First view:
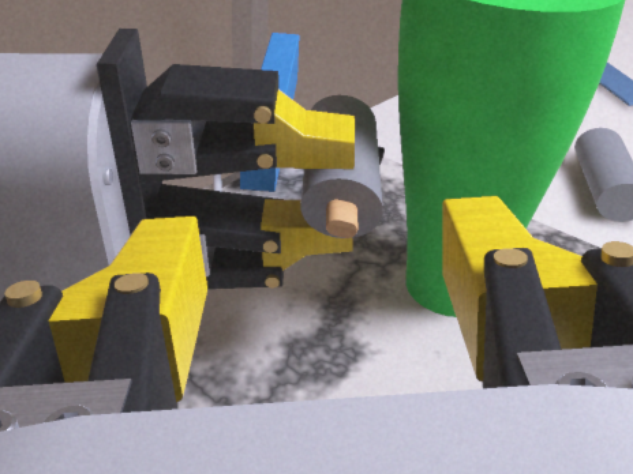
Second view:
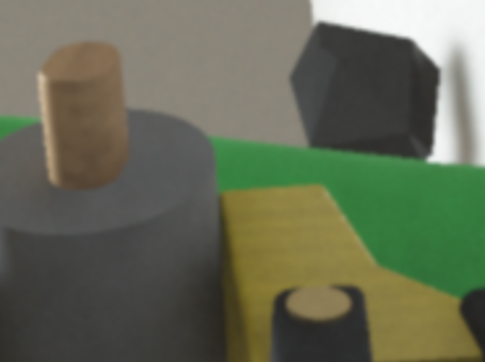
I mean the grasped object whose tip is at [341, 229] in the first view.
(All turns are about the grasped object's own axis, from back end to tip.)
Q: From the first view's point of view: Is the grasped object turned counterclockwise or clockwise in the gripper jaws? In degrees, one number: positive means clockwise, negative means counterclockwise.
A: 15.7
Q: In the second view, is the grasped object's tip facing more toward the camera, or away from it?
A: toward
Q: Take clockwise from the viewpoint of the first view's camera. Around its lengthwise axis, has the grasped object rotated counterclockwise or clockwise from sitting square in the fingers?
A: clockwise
